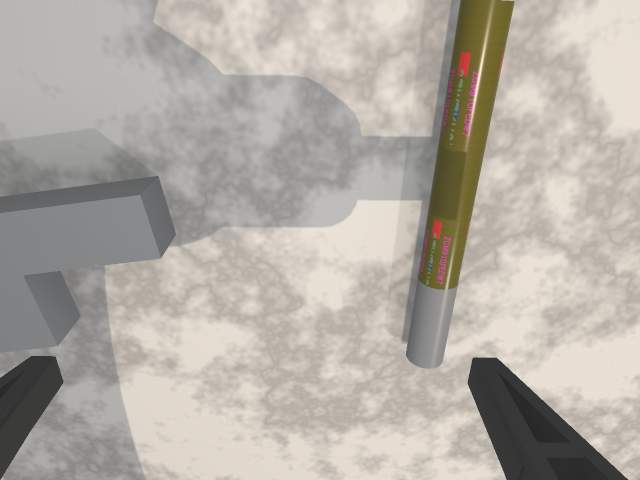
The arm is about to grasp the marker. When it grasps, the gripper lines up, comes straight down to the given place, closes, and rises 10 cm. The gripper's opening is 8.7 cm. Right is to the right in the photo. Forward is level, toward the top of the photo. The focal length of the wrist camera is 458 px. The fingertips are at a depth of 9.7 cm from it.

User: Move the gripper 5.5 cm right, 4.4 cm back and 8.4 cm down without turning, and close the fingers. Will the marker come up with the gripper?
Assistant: Yes

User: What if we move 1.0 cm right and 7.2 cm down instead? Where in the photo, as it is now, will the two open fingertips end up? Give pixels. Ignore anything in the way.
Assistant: (190, 226) and (436, 227)

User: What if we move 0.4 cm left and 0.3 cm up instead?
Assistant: (35, 379) and (457, 380)

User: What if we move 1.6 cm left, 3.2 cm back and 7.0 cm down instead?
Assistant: (129, 306) and (359, 307)

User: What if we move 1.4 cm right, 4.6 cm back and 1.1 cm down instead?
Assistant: (173, 466) and (484, 466)
